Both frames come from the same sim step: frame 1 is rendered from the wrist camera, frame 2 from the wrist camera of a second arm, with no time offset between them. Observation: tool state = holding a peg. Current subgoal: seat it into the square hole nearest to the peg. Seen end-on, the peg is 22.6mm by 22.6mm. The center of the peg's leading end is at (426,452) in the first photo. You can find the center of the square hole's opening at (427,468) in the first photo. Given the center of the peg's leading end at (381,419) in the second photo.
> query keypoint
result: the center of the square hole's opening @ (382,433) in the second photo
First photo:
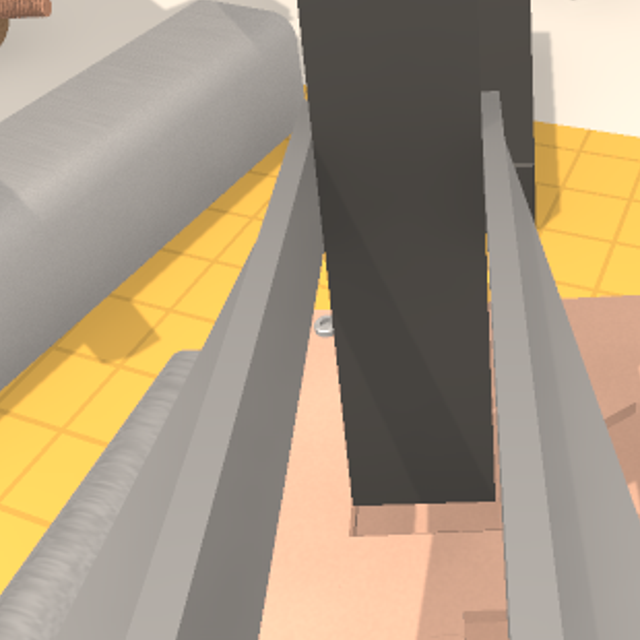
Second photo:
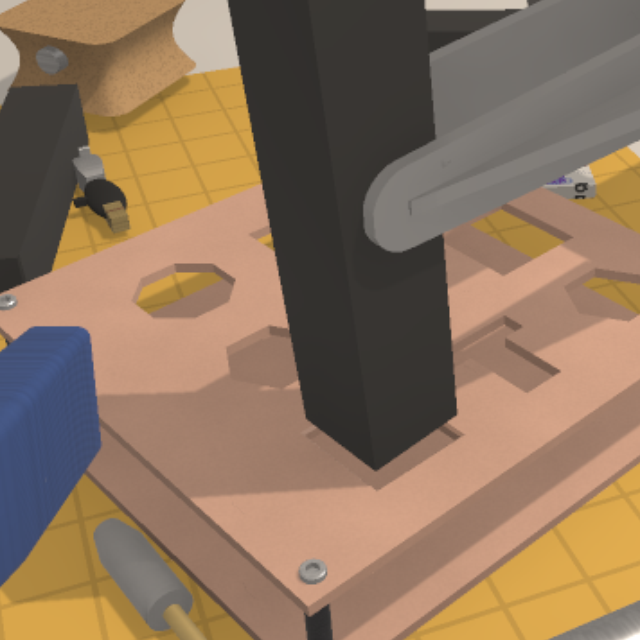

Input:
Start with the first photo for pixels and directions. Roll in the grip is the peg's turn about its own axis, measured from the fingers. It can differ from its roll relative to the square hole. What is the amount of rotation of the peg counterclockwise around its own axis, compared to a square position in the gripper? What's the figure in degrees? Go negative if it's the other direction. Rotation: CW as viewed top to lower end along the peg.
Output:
0
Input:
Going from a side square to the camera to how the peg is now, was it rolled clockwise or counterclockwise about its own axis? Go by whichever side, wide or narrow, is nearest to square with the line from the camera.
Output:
clockwise
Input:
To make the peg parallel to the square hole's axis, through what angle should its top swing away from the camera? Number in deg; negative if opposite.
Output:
-4
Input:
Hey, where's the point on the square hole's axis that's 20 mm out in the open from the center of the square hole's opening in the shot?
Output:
(419,381)
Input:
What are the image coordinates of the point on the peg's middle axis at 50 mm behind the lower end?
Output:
(408,196)
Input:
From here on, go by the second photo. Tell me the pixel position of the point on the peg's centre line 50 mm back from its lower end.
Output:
(355,220)
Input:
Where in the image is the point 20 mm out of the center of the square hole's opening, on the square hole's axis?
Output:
(378,359)
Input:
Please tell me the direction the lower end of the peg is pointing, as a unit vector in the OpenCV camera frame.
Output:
[0.06, 0.78, 0.62]
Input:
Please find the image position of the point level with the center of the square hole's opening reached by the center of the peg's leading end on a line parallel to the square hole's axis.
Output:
(382,433)
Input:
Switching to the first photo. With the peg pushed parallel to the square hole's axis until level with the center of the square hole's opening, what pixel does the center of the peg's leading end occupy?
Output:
(427,468)
